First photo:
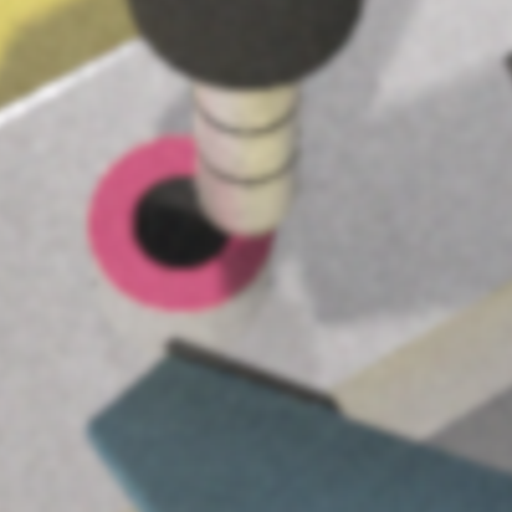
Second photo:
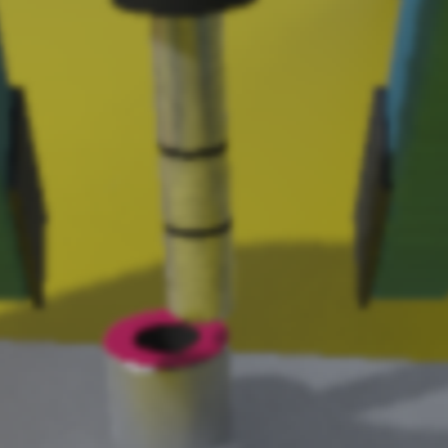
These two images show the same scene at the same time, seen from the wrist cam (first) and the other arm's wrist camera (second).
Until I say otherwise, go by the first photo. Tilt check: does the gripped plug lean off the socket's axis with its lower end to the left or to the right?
right

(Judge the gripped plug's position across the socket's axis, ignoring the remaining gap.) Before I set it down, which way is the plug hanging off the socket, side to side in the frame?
Right

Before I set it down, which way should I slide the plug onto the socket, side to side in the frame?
Left

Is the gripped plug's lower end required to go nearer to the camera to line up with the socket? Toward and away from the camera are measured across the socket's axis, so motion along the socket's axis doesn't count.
yes

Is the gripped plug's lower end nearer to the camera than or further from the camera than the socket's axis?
further
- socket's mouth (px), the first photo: (182, 222)
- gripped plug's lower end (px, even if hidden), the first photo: (248, 192)
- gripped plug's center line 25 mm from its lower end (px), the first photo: (247, 23)
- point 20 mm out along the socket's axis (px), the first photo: (182, 103)
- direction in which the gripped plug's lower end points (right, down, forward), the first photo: [-0.06, 0.43, 0.90]
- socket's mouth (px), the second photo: (166, 338)
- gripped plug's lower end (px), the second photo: (202, 314)
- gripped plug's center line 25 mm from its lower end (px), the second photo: (188, 55)
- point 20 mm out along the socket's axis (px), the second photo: (154, 143)
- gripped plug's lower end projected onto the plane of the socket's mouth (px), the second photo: (204, 347)
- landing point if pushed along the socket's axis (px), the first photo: (247, 211)
